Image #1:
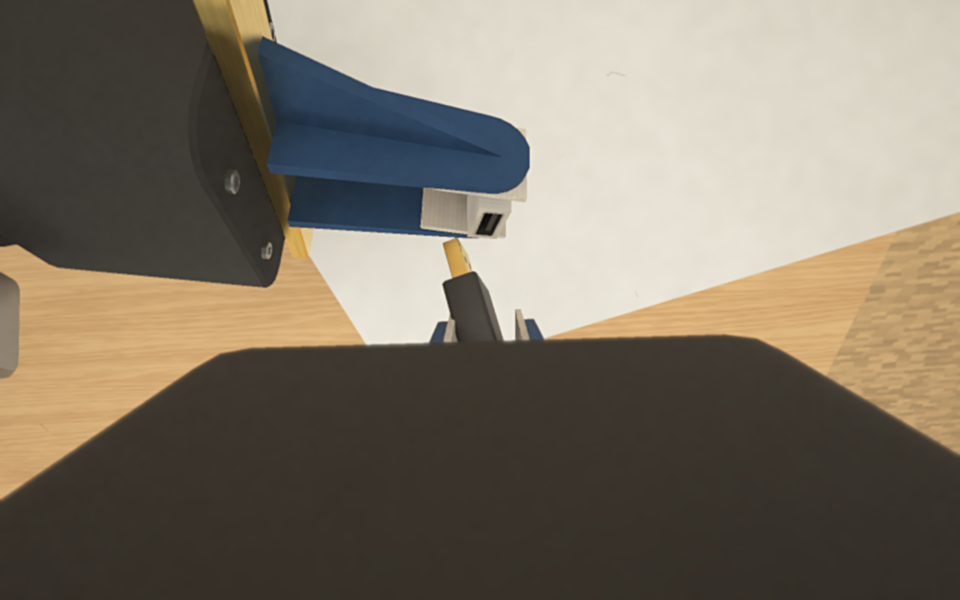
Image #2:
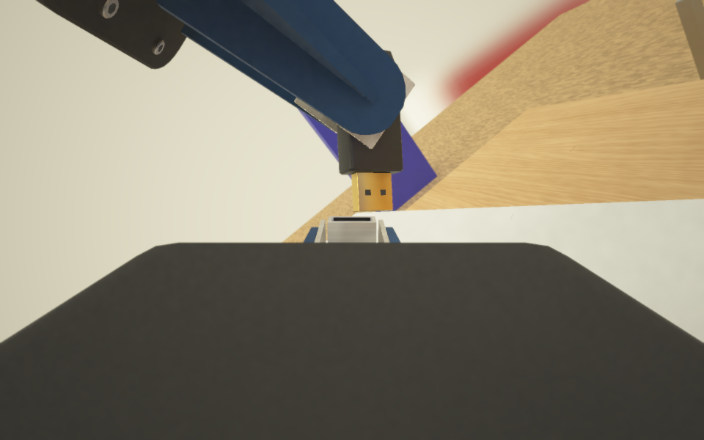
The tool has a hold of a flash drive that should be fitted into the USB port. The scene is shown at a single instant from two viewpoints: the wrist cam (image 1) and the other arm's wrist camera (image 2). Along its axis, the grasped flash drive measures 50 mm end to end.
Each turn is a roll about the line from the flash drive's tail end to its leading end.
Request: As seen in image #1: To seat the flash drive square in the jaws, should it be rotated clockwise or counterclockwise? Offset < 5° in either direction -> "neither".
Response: clockwise
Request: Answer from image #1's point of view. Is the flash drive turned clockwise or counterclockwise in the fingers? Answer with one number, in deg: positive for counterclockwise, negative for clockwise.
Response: 11
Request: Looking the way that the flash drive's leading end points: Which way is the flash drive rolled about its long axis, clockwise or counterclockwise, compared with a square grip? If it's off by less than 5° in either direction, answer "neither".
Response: counterclockwise
